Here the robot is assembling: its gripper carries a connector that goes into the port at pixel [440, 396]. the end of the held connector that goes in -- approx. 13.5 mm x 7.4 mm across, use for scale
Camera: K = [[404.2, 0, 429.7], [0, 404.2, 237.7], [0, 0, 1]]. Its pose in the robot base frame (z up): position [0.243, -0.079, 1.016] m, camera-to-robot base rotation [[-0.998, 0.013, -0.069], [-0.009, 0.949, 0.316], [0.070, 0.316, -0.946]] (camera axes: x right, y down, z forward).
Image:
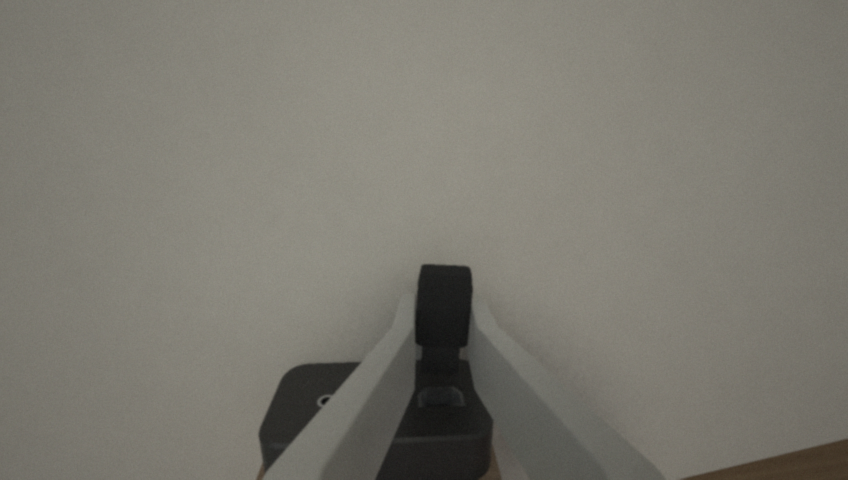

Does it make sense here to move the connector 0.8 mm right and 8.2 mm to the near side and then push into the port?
No. Tilt the connector's rear end 3° left, pivoting on its leading end. Twist it 3° counterclockwise, as seen from its rear end. Then make that move, and guide it straight in.
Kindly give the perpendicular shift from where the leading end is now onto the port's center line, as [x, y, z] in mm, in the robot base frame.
[0.1, 0.0, 8.3]
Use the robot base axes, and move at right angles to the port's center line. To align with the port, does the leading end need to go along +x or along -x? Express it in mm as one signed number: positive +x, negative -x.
0.1
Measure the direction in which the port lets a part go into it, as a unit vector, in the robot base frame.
[0.00, 1.00, 0.00]
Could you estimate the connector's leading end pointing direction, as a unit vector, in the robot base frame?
[0.05, 1.00, 0.00]
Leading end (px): (438,368)
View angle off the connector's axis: 54°
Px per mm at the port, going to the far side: 1.9
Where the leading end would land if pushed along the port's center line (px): (438,381)
